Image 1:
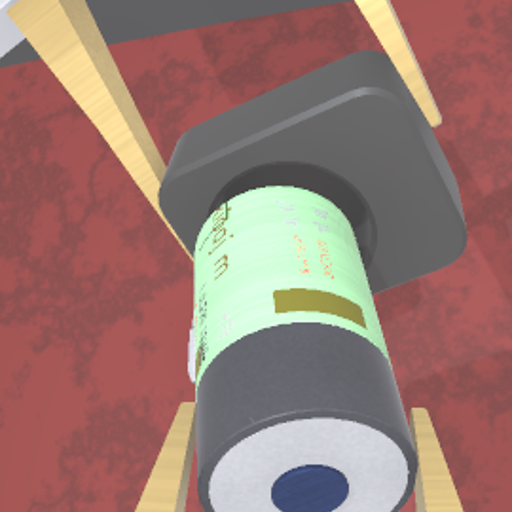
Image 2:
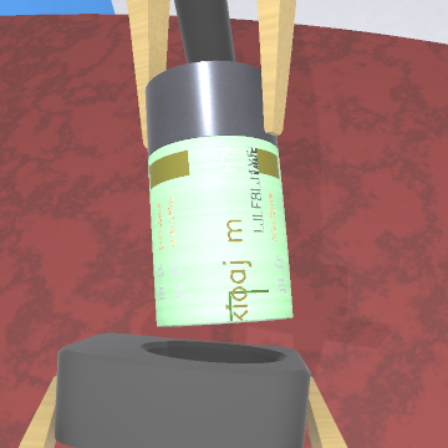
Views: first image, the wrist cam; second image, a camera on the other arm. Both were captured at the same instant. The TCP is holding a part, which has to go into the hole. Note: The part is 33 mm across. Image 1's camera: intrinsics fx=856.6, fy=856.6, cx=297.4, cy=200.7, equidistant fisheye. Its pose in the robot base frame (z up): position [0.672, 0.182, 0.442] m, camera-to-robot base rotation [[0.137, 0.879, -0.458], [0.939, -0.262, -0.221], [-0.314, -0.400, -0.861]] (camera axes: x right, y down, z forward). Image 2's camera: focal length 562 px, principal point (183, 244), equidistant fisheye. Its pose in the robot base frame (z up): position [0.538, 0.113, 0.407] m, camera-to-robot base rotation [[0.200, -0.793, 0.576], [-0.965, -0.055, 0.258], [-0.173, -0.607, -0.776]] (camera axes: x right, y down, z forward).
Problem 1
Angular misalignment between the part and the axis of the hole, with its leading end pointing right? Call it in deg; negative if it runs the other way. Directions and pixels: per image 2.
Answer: 8

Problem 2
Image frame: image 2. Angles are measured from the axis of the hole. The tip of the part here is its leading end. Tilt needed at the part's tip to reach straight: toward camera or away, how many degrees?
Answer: Away, 5°
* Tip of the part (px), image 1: (275, 255)
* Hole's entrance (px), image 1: (290, 237)
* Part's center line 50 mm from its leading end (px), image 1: (301, 435)
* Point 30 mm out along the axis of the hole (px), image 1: (280, 327)
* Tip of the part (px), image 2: (225, 323)
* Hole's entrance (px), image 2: (213, 351)
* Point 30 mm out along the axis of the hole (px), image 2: (222, 229)
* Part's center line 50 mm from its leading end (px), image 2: (211, 126)
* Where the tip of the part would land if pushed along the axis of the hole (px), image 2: (222, 352)
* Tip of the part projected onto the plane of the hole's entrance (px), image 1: (278, 236)
